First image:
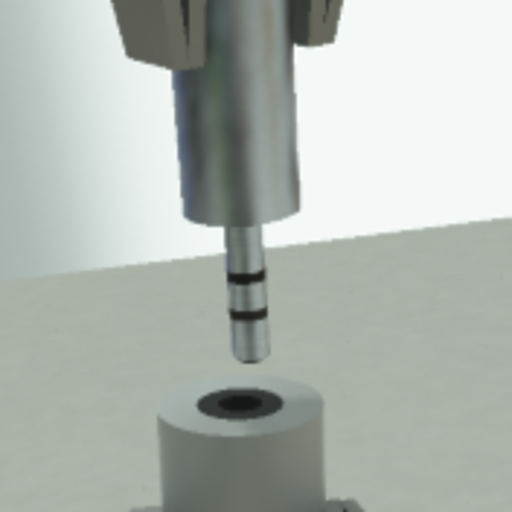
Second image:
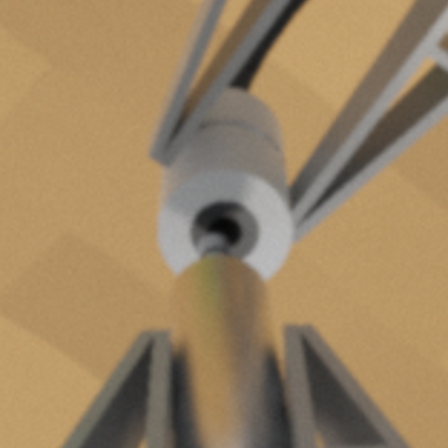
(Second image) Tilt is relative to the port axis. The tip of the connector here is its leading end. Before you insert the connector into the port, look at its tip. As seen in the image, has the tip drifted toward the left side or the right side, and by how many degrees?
The left side, 2 degrees

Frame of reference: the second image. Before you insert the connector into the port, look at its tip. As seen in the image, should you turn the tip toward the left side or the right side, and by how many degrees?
The right side, 2 degrees

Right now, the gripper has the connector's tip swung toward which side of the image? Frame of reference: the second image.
Left

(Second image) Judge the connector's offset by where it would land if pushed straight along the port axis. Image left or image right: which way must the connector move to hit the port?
Image right

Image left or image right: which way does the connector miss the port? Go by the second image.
Image left

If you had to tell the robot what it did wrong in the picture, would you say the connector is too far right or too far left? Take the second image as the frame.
I'd say it's too far left.
